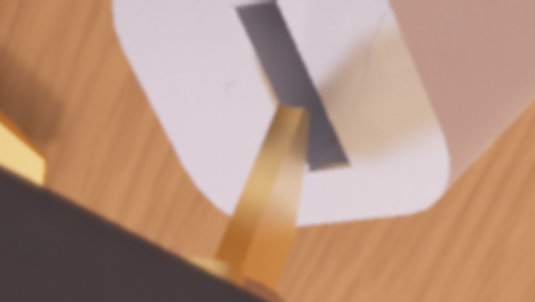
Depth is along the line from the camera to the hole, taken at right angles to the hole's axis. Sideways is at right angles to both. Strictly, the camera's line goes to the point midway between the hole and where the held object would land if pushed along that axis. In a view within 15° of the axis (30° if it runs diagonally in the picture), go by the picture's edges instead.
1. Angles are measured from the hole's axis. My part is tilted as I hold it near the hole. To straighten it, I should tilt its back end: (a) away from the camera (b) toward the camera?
a

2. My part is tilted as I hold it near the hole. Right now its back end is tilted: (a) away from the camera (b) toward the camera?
b

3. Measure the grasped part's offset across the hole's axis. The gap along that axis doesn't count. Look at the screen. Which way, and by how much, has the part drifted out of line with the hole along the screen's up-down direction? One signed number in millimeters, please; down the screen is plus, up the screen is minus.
+3.6 mm

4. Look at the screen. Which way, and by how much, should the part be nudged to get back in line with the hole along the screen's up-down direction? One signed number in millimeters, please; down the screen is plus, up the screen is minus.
-3.6 mm

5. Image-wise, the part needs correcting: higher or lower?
Higher

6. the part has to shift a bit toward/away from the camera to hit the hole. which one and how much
toward, 2.2 mm

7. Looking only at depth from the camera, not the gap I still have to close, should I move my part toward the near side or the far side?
Toward the near side.

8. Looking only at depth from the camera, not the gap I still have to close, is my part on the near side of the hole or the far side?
It's on the far side.

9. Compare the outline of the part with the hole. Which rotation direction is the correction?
Counterclockwise

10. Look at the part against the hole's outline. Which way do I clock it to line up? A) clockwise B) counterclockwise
B

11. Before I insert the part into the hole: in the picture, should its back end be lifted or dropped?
Lifted

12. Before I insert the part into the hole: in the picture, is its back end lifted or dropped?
Dropped
